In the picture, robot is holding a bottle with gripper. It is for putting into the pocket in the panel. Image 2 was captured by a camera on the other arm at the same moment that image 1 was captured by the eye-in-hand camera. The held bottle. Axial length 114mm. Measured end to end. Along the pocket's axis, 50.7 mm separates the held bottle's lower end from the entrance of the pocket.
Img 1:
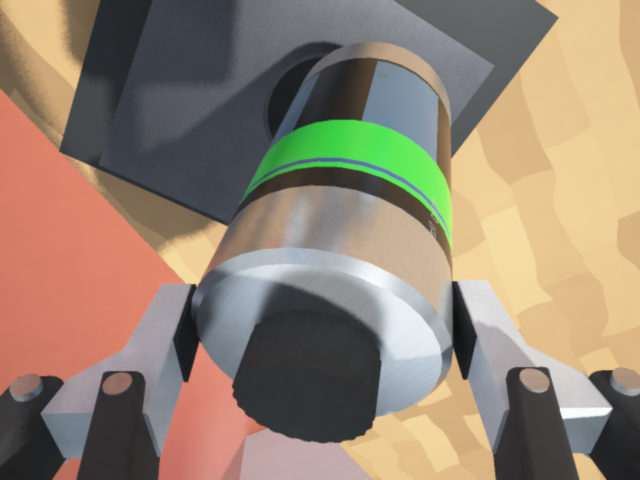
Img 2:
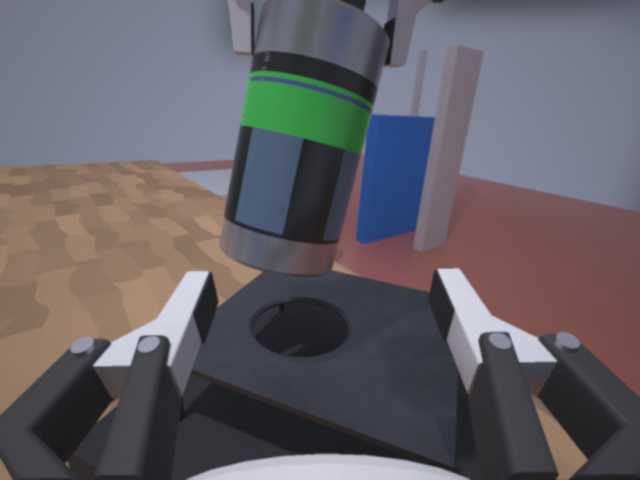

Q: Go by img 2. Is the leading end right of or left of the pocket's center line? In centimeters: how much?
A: left, 1.4 cm
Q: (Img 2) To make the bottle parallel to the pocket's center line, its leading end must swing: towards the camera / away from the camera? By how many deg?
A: away, 9°
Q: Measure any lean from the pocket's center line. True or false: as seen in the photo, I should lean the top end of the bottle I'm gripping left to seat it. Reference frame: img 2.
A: True
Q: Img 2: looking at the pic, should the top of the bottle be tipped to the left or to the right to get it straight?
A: left
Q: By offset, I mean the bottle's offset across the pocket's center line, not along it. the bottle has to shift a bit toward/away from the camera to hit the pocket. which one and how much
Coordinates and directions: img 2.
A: away, 20 mm
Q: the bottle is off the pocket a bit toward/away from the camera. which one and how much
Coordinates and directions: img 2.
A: toward, 20 mm
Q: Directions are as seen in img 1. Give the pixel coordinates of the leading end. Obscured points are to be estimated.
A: (371, 117)
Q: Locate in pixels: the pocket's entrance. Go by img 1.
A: (326, 119)
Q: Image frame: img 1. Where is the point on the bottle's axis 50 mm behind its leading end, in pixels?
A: (351, 200)
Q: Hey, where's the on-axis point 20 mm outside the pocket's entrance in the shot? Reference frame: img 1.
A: (327, 135)
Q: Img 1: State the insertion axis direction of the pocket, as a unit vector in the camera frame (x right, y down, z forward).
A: [0.00, -0.56, 0.83]
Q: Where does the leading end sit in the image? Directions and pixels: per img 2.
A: (276, 257)
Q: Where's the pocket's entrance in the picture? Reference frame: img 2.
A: (301, 323)
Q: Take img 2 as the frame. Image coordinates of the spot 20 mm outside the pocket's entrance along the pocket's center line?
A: (302, 292)
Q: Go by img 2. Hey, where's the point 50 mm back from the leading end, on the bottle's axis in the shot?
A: (299, 151)
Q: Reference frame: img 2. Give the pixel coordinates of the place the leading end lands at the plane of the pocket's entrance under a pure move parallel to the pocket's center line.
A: (274, 345)
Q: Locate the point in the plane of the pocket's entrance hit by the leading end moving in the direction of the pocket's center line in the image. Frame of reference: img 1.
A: (361, 77)
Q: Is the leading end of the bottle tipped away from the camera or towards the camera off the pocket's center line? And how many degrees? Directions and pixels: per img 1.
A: towards, 6°
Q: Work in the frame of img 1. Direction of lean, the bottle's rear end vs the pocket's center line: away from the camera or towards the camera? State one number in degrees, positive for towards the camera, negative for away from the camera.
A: -6
